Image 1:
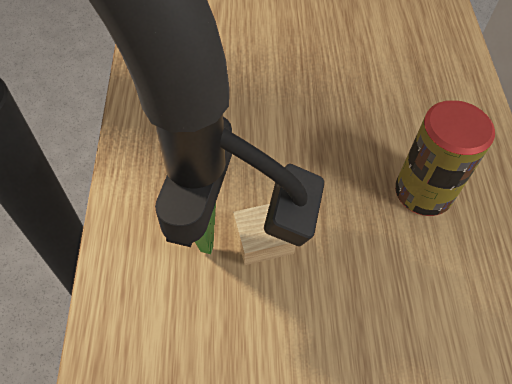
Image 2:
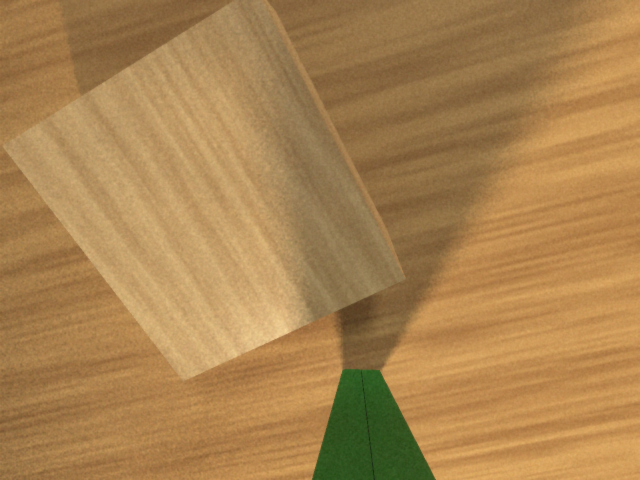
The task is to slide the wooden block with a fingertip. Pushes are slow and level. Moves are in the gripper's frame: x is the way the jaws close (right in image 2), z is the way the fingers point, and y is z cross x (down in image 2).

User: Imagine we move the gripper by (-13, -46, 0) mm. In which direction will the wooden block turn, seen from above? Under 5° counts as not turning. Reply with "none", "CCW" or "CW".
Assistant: CCW
